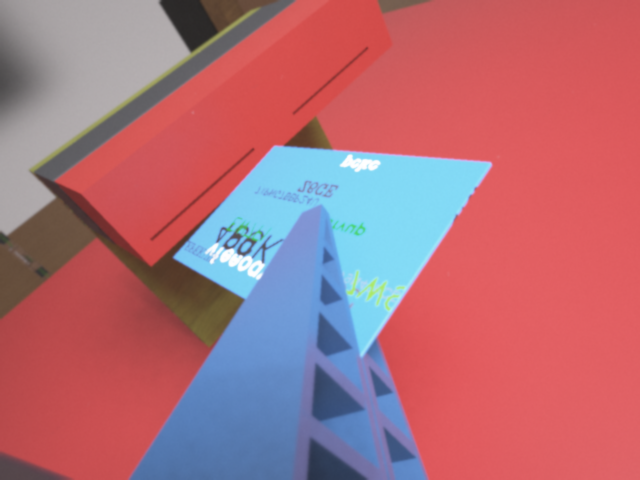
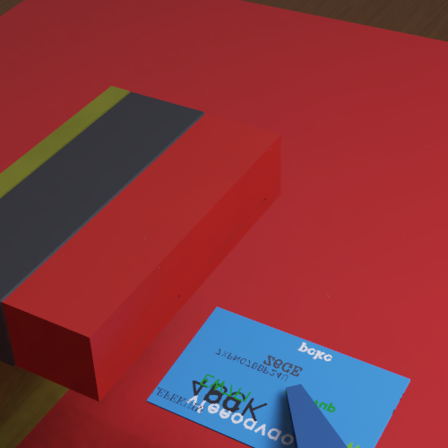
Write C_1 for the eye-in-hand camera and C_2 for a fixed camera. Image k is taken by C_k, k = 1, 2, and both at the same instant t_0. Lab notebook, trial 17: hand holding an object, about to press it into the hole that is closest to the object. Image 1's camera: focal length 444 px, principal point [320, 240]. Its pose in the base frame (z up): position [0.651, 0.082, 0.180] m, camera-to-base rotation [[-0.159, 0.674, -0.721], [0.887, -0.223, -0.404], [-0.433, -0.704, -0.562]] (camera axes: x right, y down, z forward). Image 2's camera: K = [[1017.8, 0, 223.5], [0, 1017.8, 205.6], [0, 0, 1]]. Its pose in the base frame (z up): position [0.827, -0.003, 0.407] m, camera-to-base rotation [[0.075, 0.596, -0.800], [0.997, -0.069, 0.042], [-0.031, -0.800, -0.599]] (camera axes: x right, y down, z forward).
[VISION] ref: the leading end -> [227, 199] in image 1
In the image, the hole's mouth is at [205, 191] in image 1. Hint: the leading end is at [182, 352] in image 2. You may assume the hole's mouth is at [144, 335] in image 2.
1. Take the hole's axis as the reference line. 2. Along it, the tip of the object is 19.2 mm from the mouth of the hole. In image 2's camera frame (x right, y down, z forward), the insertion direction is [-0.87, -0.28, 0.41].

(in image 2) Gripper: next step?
Twist the object 6° clockwise, as seen from its rear end. Shift the object 1 mm up in the image and 1 mm away from the camera. Then push it straight in.
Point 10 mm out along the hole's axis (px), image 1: [218, 194]
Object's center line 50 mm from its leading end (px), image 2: [294, 397]
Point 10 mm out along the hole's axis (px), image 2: [165, 343]
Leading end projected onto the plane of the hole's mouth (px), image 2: [142, 336]
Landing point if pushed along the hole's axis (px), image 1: [202, 193]
